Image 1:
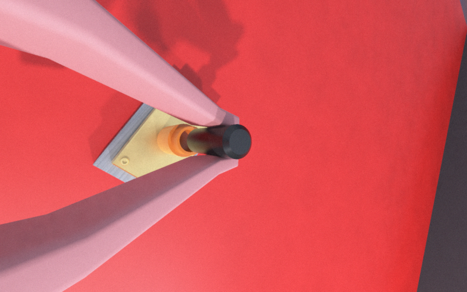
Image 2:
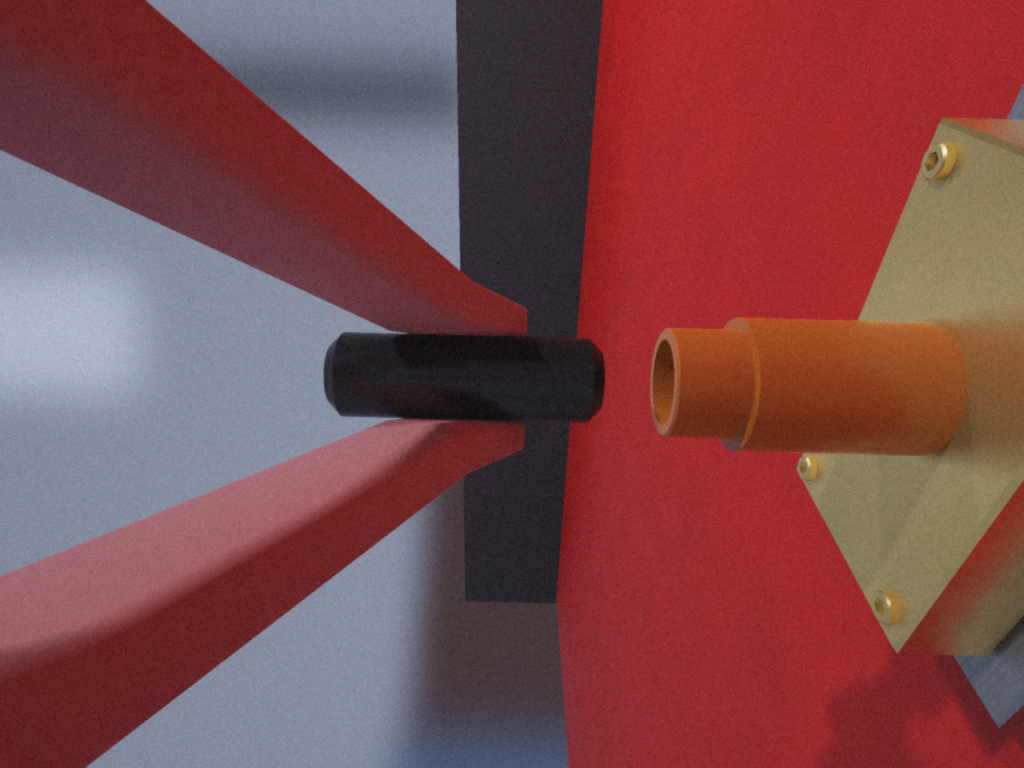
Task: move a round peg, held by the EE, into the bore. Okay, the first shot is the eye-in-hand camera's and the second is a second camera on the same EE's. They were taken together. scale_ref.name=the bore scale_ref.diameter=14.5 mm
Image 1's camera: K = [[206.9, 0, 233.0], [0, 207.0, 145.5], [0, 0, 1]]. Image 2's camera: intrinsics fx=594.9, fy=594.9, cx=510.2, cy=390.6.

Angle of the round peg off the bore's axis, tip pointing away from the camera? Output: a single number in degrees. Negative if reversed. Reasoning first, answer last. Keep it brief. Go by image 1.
Tip at (197, 140)
30 mm back along its center line: (222, 141)
If it were straight, that would be at (222, 141)
The difference has a component of 0.5 px towards the camera
At about 1.91 px/mm, that's 0.5 / 1.91 = 0.3 mm
Its back end leans asin(0.3 / 30) = 1° that way, so its tip points away from the camera
Final answer: 1
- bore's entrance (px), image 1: (190, 140)
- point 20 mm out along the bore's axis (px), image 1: (204, 140)
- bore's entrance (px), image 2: (662, 382)
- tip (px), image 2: (599, 381)
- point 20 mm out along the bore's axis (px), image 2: (543, 379)
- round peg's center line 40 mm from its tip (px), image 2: (361, 374)
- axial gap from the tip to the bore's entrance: 10.6 mm
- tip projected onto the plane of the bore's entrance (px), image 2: (662, 382)
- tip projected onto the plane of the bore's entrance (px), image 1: (190, 140)
